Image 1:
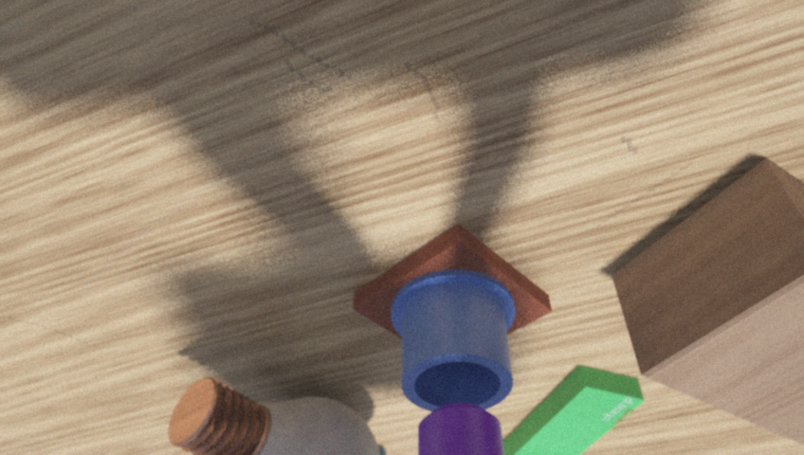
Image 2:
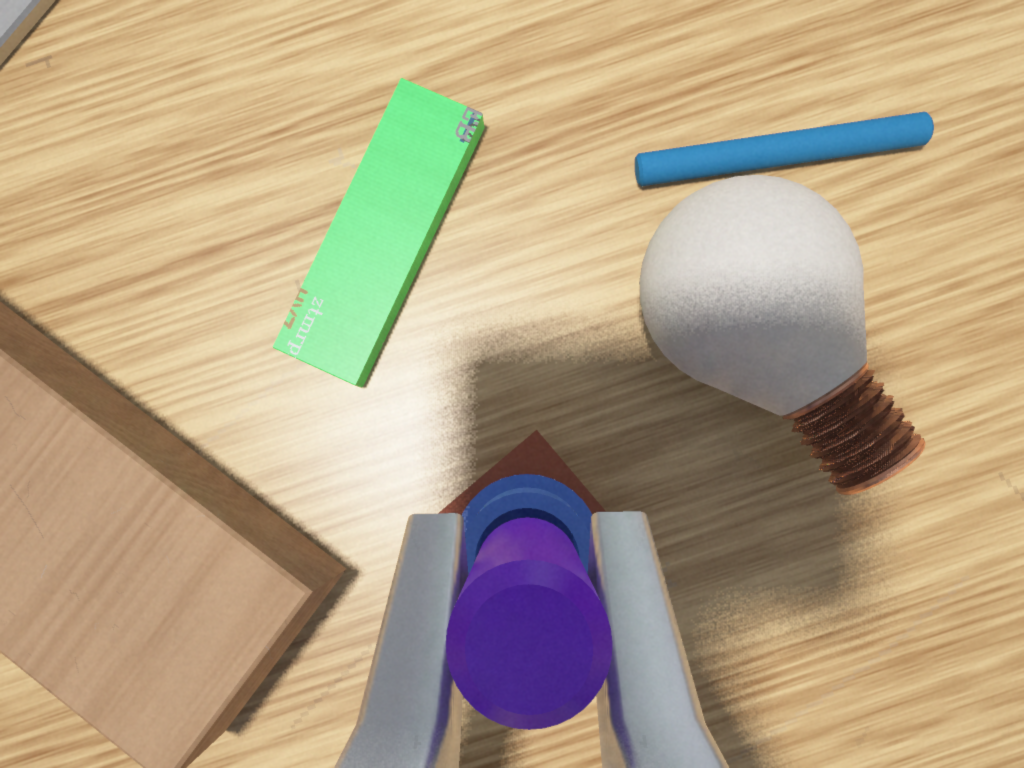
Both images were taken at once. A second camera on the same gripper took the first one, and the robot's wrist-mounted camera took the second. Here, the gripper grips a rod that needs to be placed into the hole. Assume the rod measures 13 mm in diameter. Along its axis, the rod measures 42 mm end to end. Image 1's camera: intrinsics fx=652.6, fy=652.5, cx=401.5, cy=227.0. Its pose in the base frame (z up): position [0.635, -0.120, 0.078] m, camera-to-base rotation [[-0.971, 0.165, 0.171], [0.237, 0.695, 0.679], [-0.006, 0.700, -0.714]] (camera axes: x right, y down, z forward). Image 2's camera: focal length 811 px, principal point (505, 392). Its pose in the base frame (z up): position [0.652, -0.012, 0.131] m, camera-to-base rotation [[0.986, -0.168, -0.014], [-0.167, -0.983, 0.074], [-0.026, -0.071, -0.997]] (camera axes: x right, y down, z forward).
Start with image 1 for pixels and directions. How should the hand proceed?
It's lined up and straight, so slide it straight in.
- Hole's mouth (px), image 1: (457, 386)
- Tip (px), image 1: (458, 419)
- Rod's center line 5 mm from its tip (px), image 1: (460, 448)
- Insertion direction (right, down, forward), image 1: [0.01, -0.70, 0.71]
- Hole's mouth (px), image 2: (527, 560)
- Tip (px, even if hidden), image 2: (527, 567)
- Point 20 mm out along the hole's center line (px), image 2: (527, 585)
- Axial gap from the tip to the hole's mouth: 6.1 mm
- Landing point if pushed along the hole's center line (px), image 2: (527, 561)
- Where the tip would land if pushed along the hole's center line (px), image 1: (456, 385)
